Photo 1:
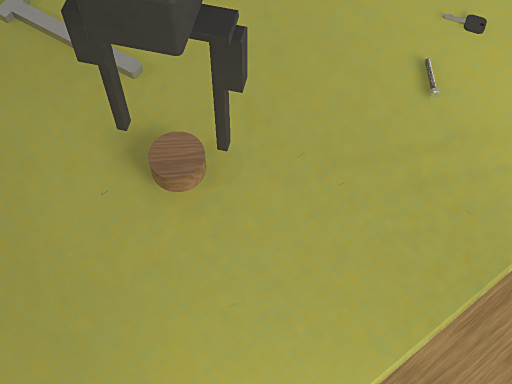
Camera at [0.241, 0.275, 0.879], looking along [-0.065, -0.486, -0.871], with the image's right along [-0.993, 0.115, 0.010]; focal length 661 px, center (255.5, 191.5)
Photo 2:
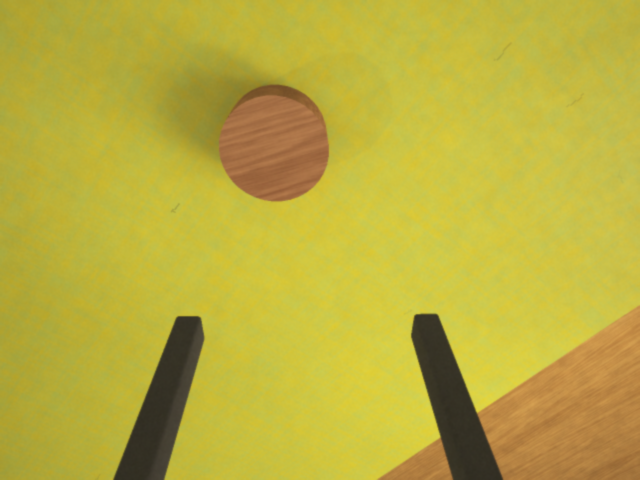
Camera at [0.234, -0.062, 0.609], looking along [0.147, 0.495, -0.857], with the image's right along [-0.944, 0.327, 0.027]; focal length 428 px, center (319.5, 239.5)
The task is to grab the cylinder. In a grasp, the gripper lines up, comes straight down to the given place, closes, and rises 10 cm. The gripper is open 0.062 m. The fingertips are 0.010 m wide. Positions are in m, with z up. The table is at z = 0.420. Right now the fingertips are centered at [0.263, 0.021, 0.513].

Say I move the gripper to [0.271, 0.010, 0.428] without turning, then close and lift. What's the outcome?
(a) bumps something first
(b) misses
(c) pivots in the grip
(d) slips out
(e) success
d

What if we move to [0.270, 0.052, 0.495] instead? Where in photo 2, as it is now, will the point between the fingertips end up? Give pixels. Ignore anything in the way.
[318, 357]

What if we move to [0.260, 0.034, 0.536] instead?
[338, 418]

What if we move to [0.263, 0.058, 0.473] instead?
[338, 323]

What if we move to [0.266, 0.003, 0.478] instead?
[282, 224]
